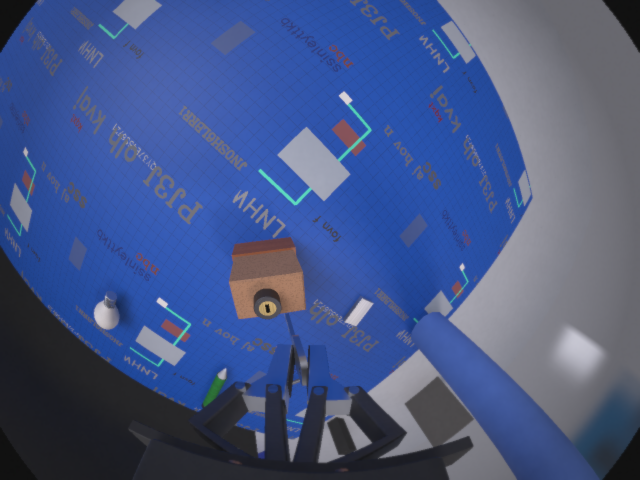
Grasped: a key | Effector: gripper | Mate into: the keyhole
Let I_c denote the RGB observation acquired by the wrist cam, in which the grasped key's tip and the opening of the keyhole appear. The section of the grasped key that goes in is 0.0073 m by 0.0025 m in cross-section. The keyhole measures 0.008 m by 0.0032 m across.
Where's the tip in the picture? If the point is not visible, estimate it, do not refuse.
(286, 314)
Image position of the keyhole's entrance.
(267, 308)
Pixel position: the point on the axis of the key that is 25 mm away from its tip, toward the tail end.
(293, 340)
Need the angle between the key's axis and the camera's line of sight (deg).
41
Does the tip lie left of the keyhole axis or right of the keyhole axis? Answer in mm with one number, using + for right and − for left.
12.6
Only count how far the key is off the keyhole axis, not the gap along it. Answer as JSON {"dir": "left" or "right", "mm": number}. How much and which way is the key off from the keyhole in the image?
{"dir": "right", "mm": 12.6}
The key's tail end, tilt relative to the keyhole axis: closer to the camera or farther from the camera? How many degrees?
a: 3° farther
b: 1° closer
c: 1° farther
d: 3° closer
a
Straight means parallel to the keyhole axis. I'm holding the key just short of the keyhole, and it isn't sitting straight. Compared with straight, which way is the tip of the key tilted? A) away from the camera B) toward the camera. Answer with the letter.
B
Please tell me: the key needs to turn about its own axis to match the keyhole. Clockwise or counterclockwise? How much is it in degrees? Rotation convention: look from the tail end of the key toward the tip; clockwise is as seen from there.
Can't tell exactly from this view: somewhere between 11° clockwise and 19° counterclockwise. I'd look again from closer, or from another side.
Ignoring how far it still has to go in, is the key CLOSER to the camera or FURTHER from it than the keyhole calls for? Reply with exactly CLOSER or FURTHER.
CLOSER
